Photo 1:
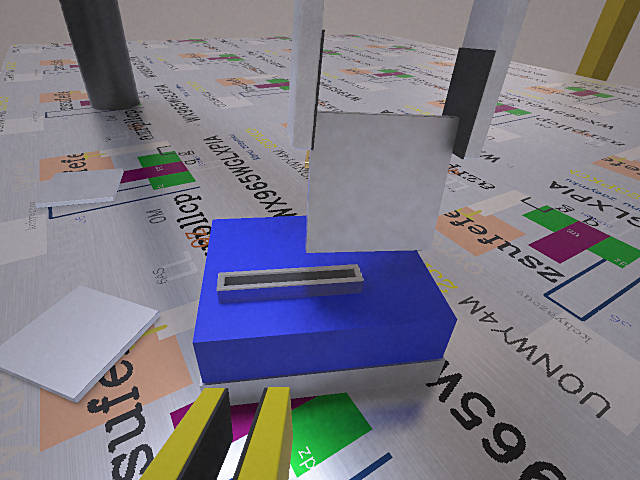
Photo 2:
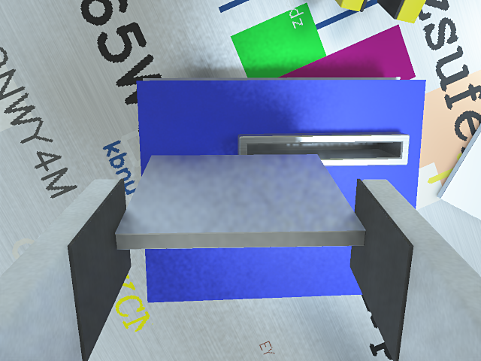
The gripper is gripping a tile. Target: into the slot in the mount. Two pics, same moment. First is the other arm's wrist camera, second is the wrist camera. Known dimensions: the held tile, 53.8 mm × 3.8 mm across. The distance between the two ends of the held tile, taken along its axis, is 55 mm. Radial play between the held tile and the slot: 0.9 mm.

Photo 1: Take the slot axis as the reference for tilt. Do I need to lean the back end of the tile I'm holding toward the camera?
Yes.
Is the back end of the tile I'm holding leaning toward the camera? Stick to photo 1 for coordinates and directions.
No.
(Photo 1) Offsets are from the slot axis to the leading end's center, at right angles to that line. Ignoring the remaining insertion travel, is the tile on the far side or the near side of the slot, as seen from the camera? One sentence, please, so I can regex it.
It is on the far side.
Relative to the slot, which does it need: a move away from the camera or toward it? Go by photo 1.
toward
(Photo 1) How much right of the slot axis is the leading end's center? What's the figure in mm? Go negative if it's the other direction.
31.9
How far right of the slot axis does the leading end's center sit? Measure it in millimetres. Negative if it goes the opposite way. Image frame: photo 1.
31.9
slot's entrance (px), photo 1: x=291, y=276
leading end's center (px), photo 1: x=368, y=249
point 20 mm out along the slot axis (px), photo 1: x=291, y=238
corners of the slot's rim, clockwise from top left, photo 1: x=224, y=276, x=353, y=268, x=356, y=276, x=223, y=285
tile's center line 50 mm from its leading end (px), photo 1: x=385, y=127
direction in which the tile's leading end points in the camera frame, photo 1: [-0.06, 0.89, 0.45]
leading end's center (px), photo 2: x=234, y=160
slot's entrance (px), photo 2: x=325, y=151
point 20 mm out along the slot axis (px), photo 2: x=341, y=160
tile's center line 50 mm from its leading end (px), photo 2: x=240, y=230
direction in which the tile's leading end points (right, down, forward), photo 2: [-0.04, -0.36, 0.93]
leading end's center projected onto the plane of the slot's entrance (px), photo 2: x=232, y=154
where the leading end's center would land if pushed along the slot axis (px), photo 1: x=365, y=270
